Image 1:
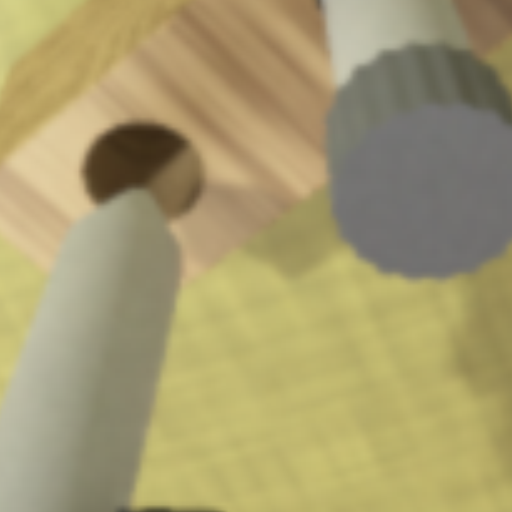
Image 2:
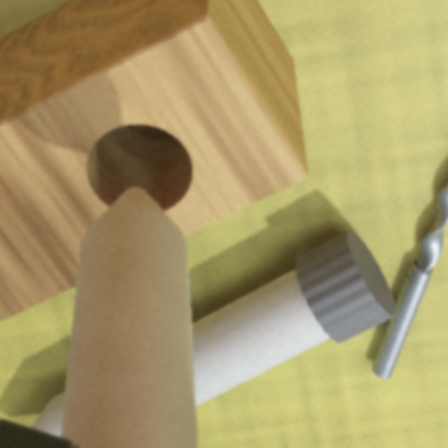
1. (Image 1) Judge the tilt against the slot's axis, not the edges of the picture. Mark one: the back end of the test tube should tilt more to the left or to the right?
right
